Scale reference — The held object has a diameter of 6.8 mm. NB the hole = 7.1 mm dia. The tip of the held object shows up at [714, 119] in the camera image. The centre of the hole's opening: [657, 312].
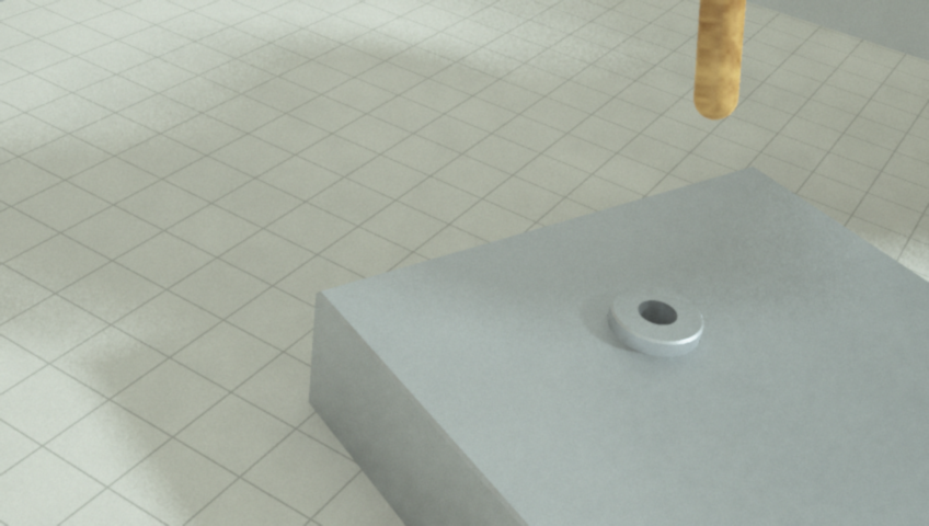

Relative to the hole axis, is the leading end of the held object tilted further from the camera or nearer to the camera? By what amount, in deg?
nearer, 17°
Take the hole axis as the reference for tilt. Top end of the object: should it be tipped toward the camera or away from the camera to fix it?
toward
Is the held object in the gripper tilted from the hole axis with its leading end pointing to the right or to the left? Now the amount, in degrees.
right, 12°
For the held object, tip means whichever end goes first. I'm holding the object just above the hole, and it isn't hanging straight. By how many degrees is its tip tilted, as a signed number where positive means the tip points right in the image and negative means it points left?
12°
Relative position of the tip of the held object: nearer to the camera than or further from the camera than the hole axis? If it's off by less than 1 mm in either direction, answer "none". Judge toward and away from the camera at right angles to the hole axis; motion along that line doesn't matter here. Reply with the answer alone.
nearer
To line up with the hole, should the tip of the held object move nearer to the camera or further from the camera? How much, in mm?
further, 1.2 mm
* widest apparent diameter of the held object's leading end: 20 px
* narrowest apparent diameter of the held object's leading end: 3 px
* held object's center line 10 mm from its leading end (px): [718, 54]
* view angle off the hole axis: 55°
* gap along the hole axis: 39.1 mm
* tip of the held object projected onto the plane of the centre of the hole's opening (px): [657, 316]
